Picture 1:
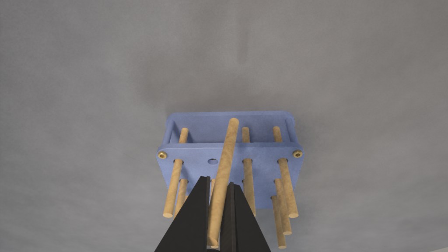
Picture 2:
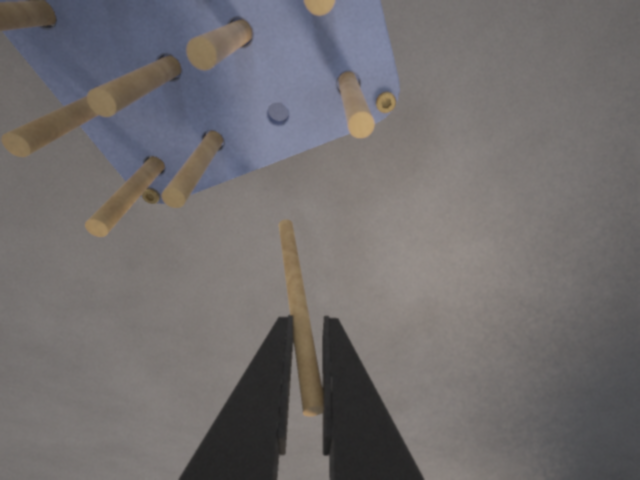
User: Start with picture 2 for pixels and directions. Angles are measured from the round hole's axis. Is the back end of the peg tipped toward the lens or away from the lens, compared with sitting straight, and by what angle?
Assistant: Away from the lens, 3°

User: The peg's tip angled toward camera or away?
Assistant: toward

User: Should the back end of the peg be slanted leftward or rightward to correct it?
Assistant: It should be slanted leftward.

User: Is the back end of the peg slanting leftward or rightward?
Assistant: It slants rightward.

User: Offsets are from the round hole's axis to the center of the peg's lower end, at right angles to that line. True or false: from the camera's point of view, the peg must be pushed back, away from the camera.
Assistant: False

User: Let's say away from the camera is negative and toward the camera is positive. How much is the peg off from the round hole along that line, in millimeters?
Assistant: -40.1 mm

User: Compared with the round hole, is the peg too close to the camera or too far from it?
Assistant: Too far

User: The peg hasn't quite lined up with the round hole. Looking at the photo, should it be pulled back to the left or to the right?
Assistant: It should be pulled back to the left.
